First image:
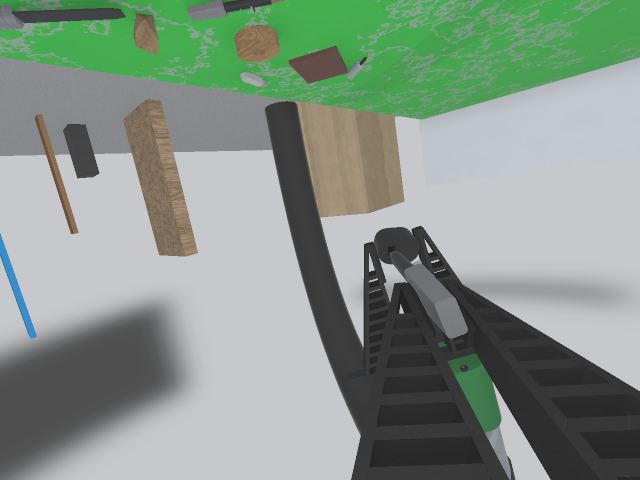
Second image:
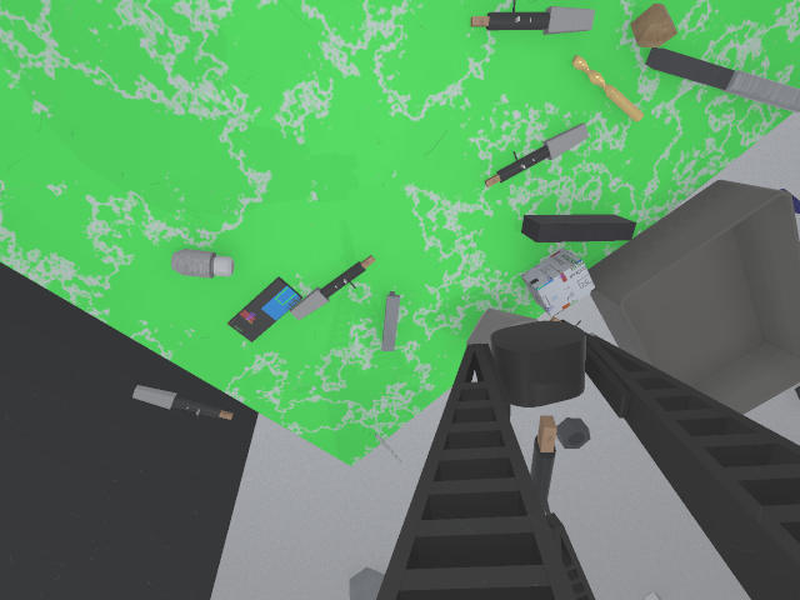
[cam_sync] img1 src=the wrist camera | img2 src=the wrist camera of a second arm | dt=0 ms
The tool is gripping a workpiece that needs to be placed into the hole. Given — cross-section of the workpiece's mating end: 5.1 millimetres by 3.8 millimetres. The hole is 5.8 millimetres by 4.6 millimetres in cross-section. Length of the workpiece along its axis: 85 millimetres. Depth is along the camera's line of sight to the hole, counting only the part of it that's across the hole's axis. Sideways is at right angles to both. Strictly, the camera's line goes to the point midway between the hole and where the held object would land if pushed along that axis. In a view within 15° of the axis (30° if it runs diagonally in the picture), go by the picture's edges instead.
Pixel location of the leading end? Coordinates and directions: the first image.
[394, 255]

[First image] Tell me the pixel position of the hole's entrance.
[391, 250]

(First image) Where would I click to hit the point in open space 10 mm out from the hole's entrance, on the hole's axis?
[395, 257]

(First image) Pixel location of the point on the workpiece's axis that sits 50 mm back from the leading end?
[418, 281]

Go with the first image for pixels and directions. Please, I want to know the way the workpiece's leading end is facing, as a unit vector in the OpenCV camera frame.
[0.06, -0.15, 0.99]

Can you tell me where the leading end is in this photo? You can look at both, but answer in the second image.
[548, 421]

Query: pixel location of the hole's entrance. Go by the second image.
[550, 383]

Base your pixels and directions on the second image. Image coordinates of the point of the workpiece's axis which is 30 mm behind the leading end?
[539, 481]

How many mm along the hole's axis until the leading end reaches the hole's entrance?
16 mm

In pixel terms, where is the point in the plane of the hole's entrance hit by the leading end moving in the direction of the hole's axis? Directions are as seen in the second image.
[547, 375]

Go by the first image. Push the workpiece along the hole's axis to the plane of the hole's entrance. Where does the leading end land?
[388, 244]

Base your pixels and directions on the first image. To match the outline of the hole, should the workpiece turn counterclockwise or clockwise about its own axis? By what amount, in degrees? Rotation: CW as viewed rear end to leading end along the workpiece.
Can't tell exactly from this view: probably between 26° clockwise and 5° counterclockwise. A closer look or another angle would help.

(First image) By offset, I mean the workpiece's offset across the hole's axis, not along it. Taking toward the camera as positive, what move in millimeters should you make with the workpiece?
-4 mm

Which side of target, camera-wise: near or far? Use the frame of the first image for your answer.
Near.

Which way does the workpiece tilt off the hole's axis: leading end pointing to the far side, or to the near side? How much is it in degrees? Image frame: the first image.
Far side, 13°

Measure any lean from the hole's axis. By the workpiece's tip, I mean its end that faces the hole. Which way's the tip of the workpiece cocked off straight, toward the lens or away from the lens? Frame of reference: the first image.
Away

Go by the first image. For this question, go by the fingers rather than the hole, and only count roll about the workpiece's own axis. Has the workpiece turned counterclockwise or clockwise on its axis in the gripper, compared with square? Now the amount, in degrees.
Can't tell exactly from this view: probably between 12° counterclockwise and 43° counterclockwise. I'd look again from closer, or from another side.
